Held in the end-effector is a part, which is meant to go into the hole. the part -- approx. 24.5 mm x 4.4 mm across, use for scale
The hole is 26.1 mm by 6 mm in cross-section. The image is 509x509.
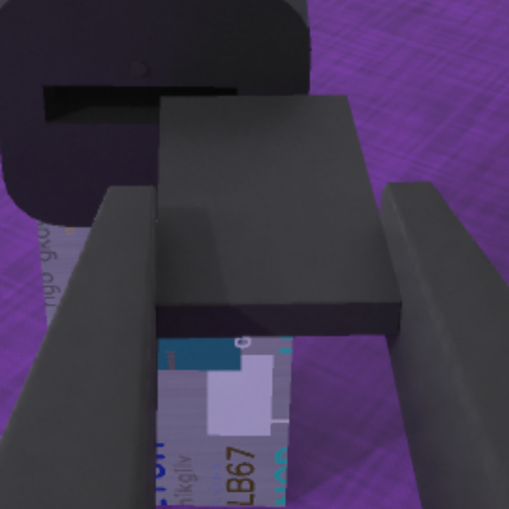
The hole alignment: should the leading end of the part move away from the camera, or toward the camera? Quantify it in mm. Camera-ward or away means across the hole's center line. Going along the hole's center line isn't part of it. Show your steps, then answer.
Tip at (253, 110), hole at (140, 105)
Gap along the axis ≈ 3.1 mm
Pushed straight in, it lands at (253, 97)
Its miss has a component of 14.4 px toward the camera
Scale that way ≈ 6.38 px/mm
Offset = 14.4 / 6.38 = 2.3 mm
Answer: Away, 2.3 mm
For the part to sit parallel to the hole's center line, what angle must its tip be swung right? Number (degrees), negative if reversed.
+2
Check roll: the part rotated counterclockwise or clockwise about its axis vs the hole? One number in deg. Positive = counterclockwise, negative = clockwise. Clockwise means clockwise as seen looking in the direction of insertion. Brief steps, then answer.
Across its tip, its midline runs from (160, 111) to (345, 108)
Matched to the hole, that would run from (160, 111) to (345, 108)
So it's rolled about 0°
Answer: 0
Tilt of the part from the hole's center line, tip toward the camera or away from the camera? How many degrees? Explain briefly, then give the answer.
Tip at (253, 110)
30 mm back along its center line: (267, 228)
If it were straight, that would be at (254, 248)
The difference has a component of 20.1 px toward the camera
At about 7.13 px/mm, that's 20.1 / 7.13 = 2.8 mm
Its tail end leans asin(2.8 / 30) = 5° that way, so its tip points away from the camera
Answer: Away, 5°
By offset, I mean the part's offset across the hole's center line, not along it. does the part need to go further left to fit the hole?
yes
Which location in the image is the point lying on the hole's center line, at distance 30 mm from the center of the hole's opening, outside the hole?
(123, 240)
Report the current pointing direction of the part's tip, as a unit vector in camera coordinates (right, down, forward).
[-0.03, -0.49, 0.87]
